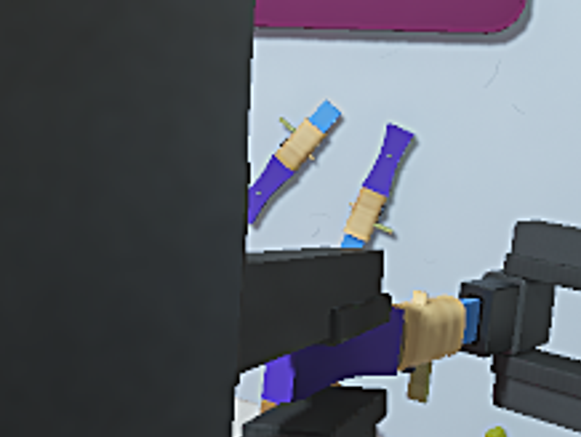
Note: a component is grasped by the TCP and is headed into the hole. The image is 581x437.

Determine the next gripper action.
It's lined up and straight, so push it straight in.

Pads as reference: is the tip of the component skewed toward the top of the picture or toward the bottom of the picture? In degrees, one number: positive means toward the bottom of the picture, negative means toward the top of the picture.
-2

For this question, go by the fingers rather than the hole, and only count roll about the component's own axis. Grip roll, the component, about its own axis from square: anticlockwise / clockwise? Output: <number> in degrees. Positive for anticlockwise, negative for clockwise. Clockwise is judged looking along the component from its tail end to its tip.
-8

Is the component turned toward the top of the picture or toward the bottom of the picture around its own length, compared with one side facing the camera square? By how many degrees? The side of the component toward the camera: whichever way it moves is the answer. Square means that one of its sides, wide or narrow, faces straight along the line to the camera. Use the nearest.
down, 24°
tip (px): (473,319)
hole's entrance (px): (472,319)
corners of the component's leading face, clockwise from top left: (471,298), (480,300), (475,339), (466,337)
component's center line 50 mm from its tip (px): (345,349)
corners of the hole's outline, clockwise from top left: (467,294), (482,298), (476,345), (461,341)
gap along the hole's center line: 0.2 mm
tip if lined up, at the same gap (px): (471,319)
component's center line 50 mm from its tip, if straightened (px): (343,349)
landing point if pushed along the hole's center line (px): (473,318)
